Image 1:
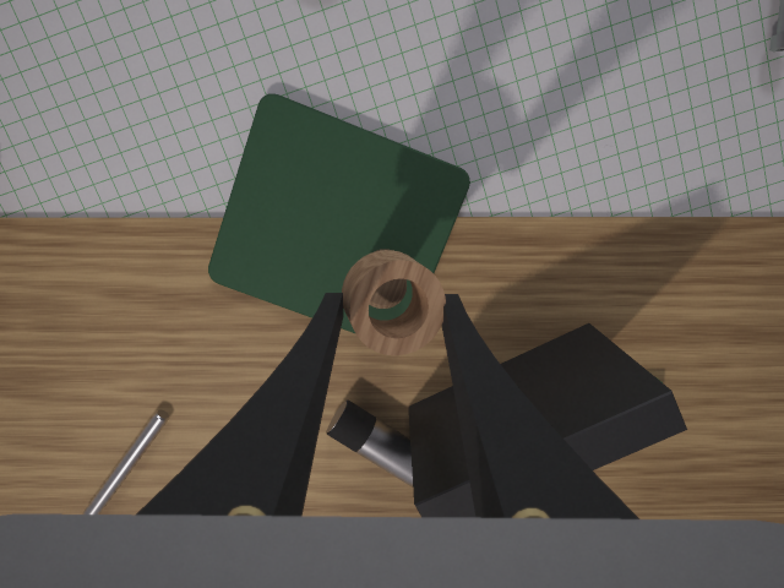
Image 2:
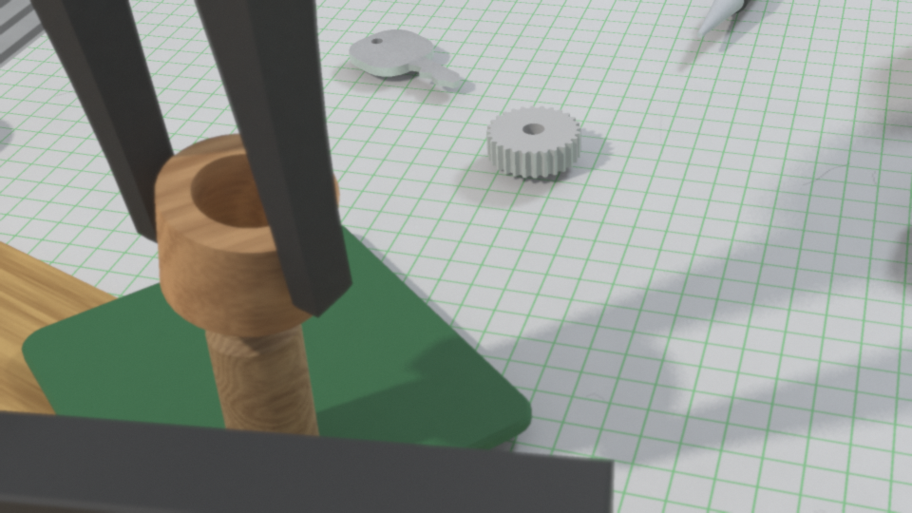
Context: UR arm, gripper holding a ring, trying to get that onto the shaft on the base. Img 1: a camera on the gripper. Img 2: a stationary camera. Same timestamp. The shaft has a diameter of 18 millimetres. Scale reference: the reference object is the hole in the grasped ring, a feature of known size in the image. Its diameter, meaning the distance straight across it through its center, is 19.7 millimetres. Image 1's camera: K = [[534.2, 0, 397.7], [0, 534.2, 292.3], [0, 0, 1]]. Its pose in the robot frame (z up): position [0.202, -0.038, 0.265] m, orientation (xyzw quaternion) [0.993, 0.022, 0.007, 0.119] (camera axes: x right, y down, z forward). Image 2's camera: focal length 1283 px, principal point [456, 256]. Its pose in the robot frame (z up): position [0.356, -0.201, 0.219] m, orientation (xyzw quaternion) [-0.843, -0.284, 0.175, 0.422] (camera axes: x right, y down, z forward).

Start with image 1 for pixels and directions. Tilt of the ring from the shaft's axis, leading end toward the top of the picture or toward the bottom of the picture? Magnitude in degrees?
0 deg

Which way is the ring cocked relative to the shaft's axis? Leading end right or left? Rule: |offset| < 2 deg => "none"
Left

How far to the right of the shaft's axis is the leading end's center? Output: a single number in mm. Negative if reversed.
1

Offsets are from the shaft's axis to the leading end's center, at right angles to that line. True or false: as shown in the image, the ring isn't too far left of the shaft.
True
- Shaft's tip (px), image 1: [383, 287]
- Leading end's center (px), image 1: [385, 293]
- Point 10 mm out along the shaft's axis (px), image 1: [382, 293]
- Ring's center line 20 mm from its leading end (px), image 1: [398, 308]
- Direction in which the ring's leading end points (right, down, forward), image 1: [-0.23, -0.23, 0.95]
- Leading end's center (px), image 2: [247, 275]
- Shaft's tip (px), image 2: [251, 317]
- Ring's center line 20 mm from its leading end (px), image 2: [248, 192]
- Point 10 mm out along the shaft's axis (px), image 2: [243, 275]
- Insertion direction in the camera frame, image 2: [0.06, 0.81, 0.58]
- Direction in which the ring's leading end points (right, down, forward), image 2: [-0.12, 0.72, 0.68]
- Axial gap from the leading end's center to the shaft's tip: 11 mm
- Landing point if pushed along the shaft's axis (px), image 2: [255, 319]
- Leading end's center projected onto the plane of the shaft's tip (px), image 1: [386, 287]

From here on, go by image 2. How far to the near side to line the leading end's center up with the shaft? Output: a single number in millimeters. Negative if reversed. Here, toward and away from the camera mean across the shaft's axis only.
-1
